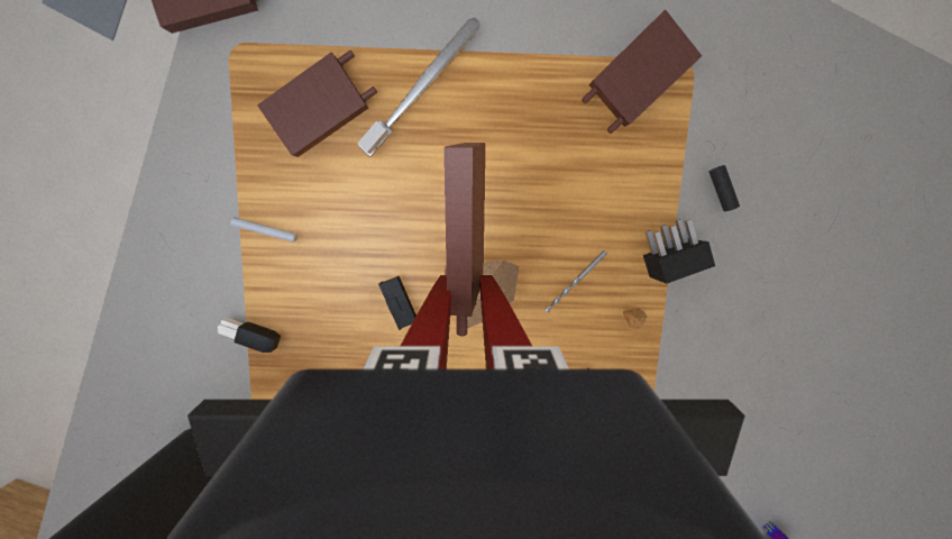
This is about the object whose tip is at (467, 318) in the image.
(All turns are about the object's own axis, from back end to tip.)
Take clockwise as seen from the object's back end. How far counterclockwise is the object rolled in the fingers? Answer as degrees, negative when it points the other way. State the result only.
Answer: -9

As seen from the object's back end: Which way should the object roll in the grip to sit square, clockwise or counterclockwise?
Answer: counterclockwise
